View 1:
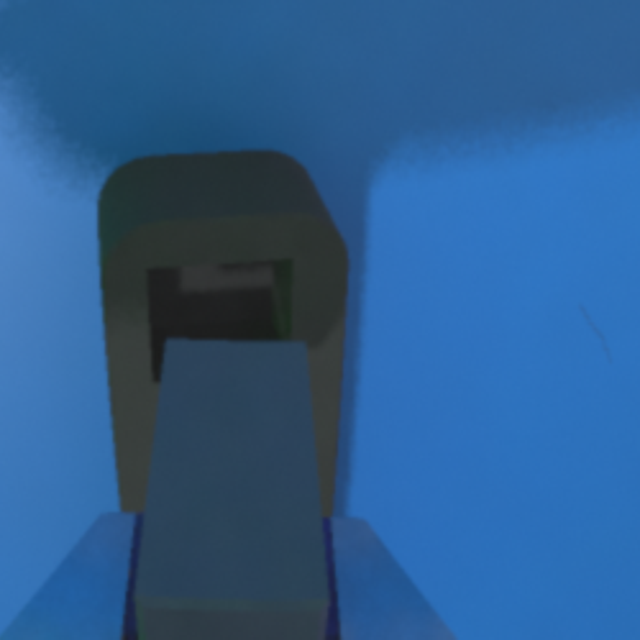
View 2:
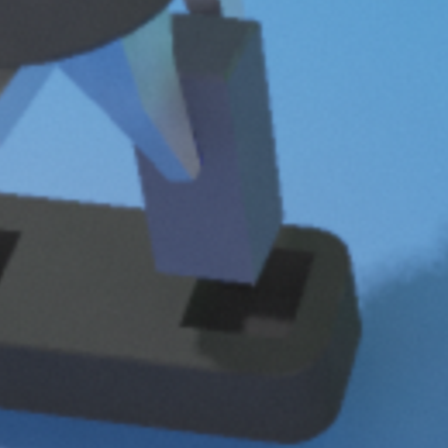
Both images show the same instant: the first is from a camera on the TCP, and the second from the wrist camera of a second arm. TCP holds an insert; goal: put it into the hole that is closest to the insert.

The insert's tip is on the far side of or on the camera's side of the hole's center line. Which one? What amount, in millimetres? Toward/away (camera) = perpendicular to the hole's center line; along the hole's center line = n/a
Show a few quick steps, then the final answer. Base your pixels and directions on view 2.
View 2: leading end at [222, 247], hole at [248, 288]
View 1: leading end at [235, 389], hole at [221, 323]
Let g be the gap along the axis, d the offset away from view 2's camera, and s the offset to the right in view 2
s ≈ -3.0 mm
In view 2 it looks 8.2 mm out along the axis: 0.63 g + 0.78 d + 0.01 s = 8.2
In view 1 it looks -0.4 mm across the axis (right is positive): -0.97 d - 0.26 s = -0.4
Solving: g = 11.6 mm, d = 1.2 mm
Final answer: far side, 1.2 mm
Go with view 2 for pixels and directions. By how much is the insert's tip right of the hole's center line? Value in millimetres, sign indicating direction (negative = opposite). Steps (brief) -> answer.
Leading end at [222, 247], hole at [248, 288]
Gap along the axis ≈ 11.6 mm
Pushed straight in, it lands at [231, 287]
Its miss has a component of 16.5 px left
Scale that way ≈ 5.55 px/mm
Offset = 16.5 / 5.55 = 3.0 mm
Final answer: -3.0
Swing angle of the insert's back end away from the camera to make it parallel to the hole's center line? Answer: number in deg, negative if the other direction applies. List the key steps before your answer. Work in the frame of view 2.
If it were straight, the insert would be seen about 41° from end-on
It's seen about 49° from end-on
Its back end leans 49 - 41 = 8° away from the camera, so its leading end points towards the camera
Final answer: -8
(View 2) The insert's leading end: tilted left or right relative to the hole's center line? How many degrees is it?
left, 4°
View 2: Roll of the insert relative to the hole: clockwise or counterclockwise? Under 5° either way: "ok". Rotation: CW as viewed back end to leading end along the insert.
ok
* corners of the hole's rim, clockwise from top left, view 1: [146, 268], [293, 258], [290, 372], [152, 383]
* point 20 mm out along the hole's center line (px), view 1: [243, 410]
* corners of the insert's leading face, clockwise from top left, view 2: [193, 214], [279, 223], [252, 283], [163, 272]
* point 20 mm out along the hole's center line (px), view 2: [233, 218]
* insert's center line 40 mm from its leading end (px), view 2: [194, 65]
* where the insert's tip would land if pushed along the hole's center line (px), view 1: [222, 341]
